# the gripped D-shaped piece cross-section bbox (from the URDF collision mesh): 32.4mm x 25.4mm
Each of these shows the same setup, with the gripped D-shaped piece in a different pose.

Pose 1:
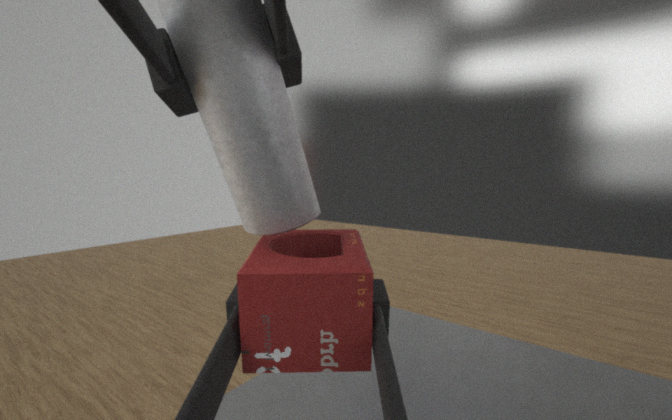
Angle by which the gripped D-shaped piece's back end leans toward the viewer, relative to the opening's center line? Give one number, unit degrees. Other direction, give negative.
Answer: +12

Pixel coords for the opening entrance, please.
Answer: x=315, y=242

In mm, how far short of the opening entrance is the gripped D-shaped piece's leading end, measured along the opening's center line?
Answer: 11.2 mm

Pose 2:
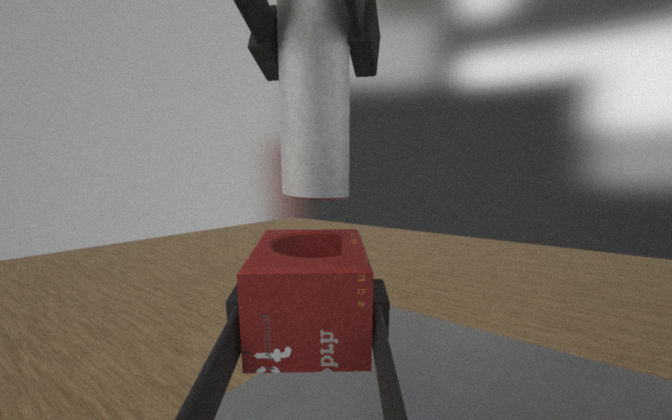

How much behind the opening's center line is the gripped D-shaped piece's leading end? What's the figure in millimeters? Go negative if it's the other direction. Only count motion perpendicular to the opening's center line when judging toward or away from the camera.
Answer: +5.4

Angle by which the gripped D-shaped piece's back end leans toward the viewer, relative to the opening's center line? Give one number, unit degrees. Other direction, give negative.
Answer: 0

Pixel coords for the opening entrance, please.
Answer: x=315, y=242

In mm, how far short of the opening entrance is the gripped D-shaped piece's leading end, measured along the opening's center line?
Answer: 18.4 mm

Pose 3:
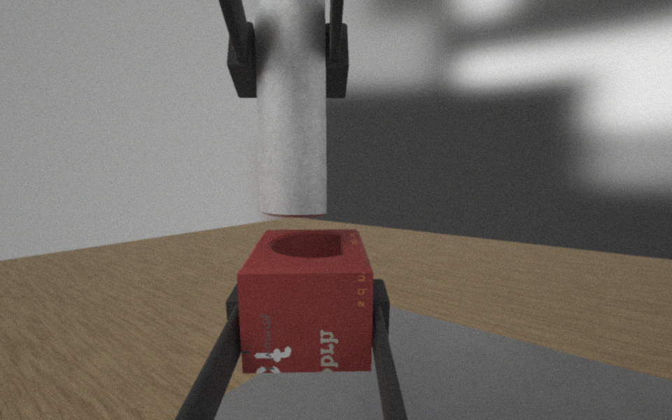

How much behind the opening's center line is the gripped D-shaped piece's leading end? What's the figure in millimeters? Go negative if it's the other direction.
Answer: +3.2

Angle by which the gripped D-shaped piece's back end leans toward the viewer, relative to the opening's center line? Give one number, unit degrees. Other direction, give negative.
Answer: -4

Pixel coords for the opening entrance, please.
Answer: x=315, y=242

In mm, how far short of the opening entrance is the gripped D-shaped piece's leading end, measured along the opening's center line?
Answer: 11.9 mm
